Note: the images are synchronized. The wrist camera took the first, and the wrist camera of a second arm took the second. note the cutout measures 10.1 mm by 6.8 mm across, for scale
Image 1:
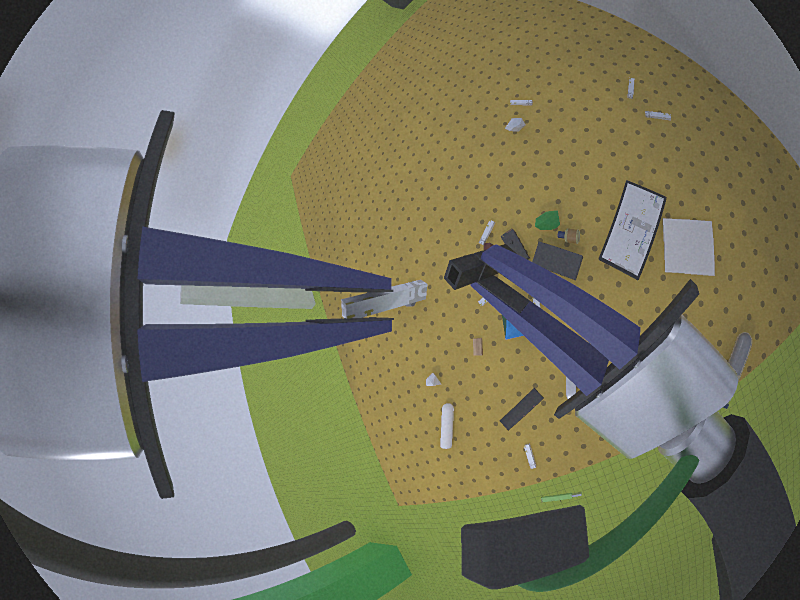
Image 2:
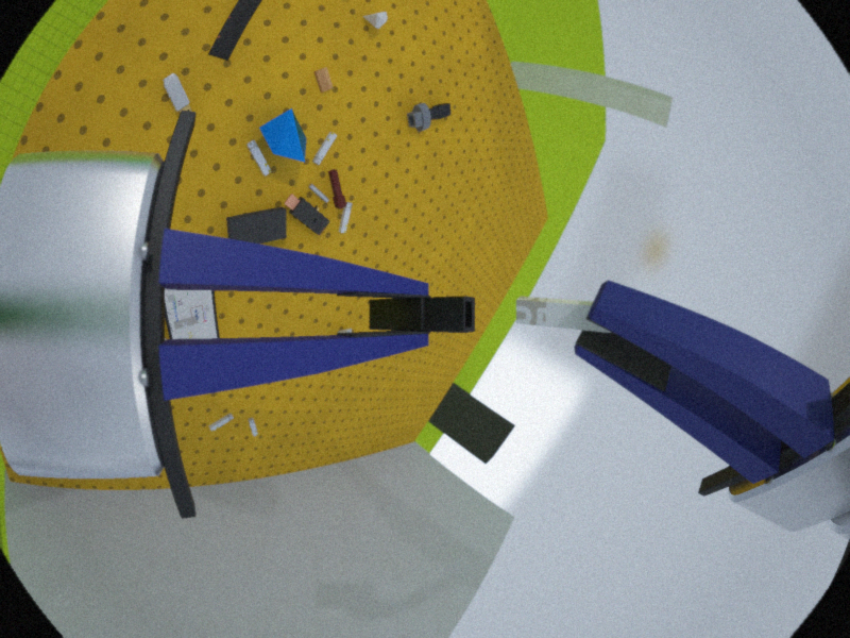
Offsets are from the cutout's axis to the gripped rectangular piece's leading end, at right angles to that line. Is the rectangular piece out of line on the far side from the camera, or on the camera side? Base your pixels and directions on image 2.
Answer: On the camera side, 1.3 mm.

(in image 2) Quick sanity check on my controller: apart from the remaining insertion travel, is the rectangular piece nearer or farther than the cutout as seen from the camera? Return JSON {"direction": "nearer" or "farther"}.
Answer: {"direction": "nearer"}

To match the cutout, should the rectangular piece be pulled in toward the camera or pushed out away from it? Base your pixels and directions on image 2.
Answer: Pushed out

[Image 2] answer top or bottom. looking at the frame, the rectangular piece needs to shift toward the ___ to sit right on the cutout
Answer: bottom

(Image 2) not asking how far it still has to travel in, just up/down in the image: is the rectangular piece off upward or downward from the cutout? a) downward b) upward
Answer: b

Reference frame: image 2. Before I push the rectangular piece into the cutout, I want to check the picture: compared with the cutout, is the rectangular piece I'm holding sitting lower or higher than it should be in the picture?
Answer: higher

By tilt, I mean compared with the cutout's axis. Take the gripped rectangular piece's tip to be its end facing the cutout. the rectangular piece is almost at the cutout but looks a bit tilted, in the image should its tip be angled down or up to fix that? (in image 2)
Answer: its tip should be angled down.

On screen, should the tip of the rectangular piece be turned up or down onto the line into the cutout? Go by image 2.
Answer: down

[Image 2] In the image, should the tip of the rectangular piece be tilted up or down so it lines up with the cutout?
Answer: down
